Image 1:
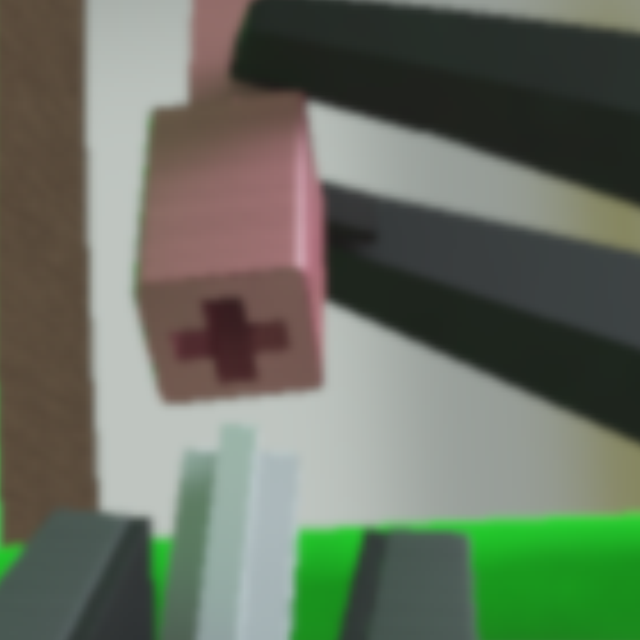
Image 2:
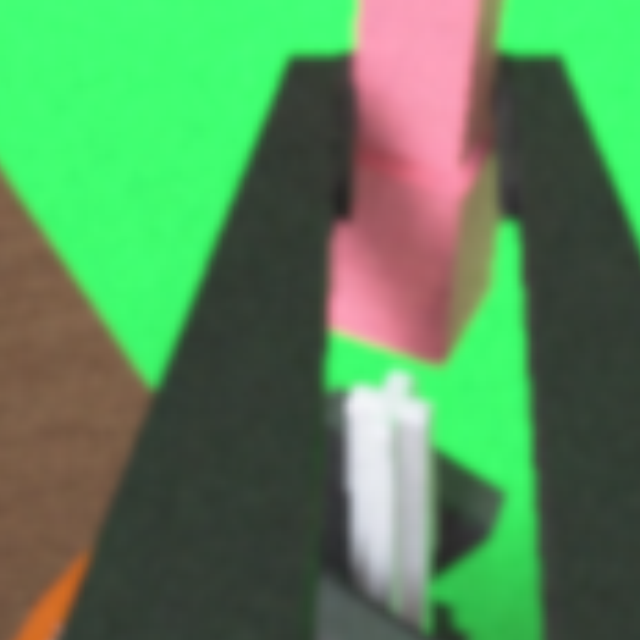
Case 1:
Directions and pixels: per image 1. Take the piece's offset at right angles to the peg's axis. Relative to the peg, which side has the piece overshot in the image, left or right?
Left
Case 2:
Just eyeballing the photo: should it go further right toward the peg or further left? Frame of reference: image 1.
It should go further right.
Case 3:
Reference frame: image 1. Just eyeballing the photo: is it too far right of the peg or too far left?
It's too far left.
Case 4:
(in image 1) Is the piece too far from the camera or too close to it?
Too far from the camera, by 1.4 mm.
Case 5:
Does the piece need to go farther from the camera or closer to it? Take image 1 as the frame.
Closer to the camera, by 1.4 mm.
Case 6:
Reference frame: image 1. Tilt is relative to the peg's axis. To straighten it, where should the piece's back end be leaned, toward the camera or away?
It should be leaned toward the camera.
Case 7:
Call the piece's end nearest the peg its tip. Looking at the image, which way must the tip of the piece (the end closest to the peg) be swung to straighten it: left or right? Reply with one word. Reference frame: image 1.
left
